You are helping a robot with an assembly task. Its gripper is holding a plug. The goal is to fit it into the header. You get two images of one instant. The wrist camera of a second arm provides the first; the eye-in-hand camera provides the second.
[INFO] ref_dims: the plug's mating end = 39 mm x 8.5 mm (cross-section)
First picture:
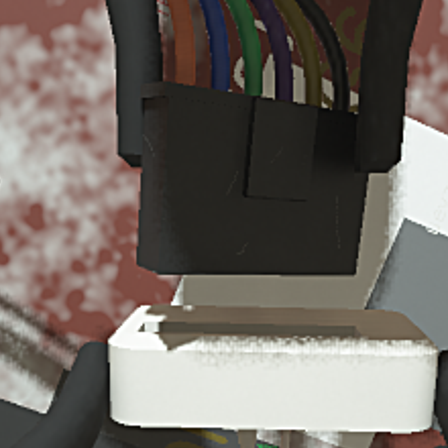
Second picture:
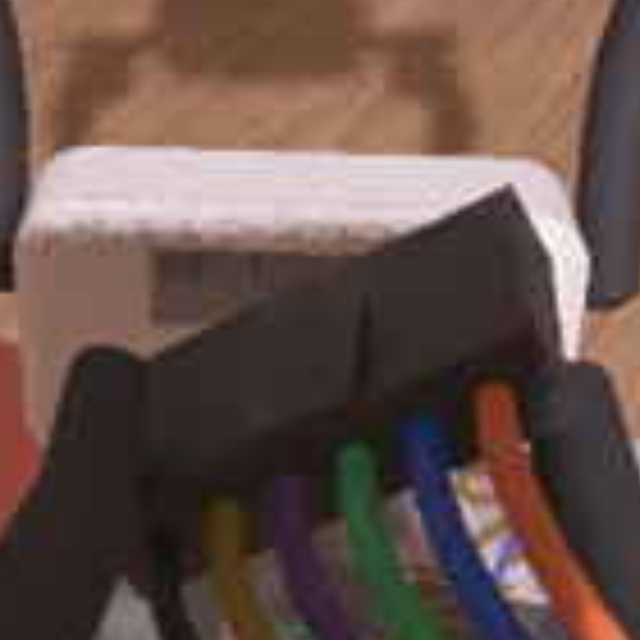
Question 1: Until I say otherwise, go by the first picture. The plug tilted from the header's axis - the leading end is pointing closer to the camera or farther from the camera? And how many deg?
0°

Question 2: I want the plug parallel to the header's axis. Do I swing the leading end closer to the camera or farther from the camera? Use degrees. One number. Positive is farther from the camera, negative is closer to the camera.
0

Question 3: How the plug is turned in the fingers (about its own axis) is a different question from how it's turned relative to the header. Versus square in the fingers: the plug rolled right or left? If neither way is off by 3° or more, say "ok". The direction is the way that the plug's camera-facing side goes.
right

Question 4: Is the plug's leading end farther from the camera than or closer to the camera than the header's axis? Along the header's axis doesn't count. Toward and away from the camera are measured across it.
closer

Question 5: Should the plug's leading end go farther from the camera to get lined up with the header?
yes

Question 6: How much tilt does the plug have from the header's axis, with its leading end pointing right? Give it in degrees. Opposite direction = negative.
-4

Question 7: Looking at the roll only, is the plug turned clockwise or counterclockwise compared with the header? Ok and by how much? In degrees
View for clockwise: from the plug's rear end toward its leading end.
counterclockwise, 32°
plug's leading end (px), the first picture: [251, 271]
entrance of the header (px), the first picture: [249, 328]
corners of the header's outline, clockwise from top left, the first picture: [144, 321], [355, 326], [362, 337], [136, 331]
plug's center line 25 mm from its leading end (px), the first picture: [266, 118]
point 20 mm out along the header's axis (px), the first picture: [252, 216]
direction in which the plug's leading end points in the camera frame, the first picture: [-0.09, 0.97, 0.24]
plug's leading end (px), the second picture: [343, 307]
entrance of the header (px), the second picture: [341, 293]
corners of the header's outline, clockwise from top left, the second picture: [146, 247], [540, 259], [530, 337], [148, 325]
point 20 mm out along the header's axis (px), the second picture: [344, 397]
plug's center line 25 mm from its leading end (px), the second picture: [325, 455]
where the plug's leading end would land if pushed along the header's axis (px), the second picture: [342, 254]
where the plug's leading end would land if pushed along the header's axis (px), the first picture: [250, 334]
